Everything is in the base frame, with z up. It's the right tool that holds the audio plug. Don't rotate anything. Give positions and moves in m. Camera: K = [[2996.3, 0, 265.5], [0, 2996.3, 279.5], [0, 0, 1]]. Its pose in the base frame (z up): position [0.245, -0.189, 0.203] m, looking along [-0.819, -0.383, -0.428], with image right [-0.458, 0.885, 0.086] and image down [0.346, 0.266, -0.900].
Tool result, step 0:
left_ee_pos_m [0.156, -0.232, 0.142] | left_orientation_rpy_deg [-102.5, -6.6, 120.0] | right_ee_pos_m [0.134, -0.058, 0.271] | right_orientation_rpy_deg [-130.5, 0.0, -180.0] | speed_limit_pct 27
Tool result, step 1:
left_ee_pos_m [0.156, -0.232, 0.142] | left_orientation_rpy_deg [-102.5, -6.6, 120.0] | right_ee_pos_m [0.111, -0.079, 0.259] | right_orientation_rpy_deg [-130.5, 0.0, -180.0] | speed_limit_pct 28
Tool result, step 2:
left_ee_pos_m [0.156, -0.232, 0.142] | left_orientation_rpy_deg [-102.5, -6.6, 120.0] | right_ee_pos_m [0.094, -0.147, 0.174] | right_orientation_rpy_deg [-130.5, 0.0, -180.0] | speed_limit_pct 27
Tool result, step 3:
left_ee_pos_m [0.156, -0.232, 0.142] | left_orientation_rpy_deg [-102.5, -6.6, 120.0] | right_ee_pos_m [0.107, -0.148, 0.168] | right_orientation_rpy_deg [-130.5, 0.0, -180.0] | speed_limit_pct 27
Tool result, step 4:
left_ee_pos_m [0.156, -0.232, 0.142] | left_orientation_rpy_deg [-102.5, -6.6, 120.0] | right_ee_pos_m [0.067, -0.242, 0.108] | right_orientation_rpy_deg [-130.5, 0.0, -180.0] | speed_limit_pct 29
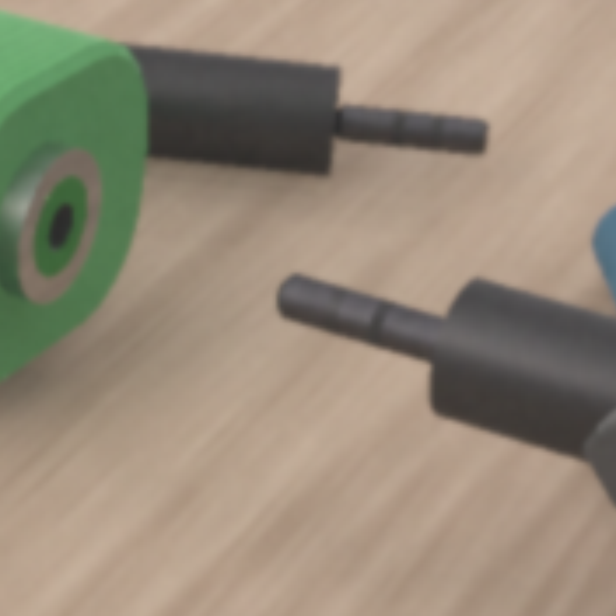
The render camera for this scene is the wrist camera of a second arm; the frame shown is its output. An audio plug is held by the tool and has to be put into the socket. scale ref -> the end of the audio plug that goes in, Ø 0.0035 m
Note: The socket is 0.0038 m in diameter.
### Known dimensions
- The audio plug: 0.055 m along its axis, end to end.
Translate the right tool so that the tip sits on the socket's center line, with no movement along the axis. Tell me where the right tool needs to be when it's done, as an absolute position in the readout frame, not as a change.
[0.067, -0.242, 0.108]
